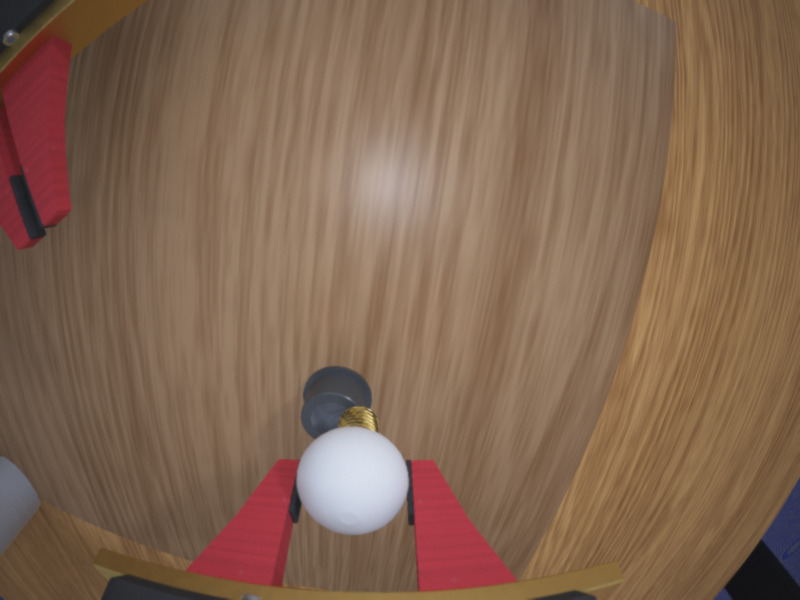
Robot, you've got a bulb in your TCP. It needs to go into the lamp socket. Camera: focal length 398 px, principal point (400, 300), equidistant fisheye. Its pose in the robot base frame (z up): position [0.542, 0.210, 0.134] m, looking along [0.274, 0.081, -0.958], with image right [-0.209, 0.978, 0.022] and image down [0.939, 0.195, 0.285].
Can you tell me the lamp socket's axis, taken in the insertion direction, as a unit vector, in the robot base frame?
[0.00, 0.00, -1.00]
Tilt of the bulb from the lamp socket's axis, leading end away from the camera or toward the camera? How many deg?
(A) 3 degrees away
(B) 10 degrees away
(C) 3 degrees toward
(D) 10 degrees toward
A
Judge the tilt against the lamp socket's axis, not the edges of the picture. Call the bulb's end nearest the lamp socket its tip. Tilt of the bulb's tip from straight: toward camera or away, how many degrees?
Away, 3°
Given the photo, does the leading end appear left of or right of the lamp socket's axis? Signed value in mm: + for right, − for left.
9.4
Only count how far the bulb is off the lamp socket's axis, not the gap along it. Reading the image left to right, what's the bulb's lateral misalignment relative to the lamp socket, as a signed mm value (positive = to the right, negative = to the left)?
+9.4 mm
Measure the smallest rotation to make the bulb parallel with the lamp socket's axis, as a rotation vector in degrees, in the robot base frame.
[0, 3, 0]
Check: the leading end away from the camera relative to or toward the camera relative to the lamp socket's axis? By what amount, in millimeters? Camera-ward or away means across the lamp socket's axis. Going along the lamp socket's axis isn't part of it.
Toward, 3.0 mm
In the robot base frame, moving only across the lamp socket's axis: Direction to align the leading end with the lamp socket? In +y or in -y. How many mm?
-y, 9.4 mm
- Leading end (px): (359, 422)
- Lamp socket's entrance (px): (332, 420)
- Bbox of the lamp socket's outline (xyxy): [311, 402, 353, 437]
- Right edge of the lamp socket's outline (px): (353, 424)
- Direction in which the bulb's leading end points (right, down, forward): [-0.03, -0.23, 0.97]
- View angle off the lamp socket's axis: 35 degrees
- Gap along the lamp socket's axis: 2.4 mm
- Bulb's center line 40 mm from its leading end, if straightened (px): (349, 505)
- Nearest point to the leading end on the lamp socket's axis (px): (331, 424)
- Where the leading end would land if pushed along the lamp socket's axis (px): (359, 418)
